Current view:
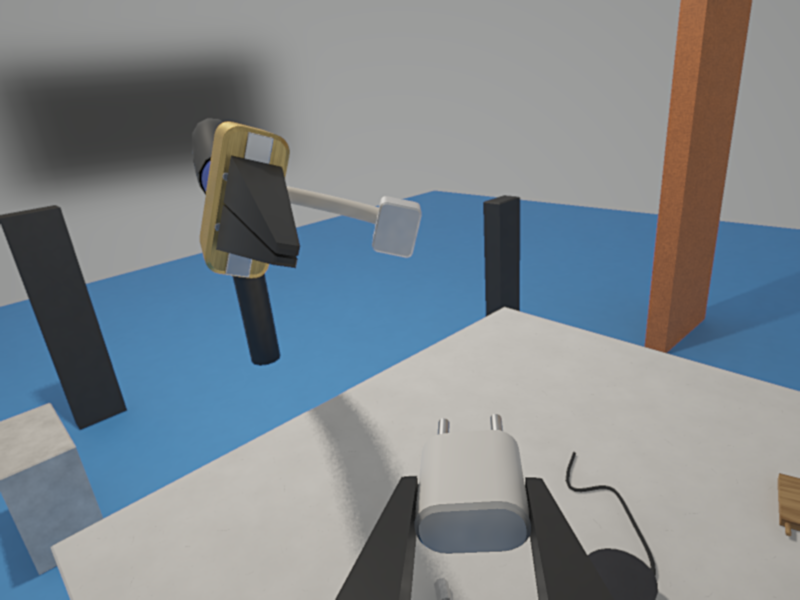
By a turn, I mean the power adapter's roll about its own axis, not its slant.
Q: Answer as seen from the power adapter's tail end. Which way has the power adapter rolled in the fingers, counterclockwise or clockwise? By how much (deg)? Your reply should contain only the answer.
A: counterclockwise, 5°

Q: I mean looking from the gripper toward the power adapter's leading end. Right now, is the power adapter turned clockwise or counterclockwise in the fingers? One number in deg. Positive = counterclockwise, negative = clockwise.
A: 5

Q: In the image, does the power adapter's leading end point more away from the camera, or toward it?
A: away

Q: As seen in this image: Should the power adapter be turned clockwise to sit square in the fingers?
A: yes

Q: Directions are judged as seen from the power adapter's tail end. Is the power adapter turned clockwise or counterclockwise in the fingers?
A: counterclockwise
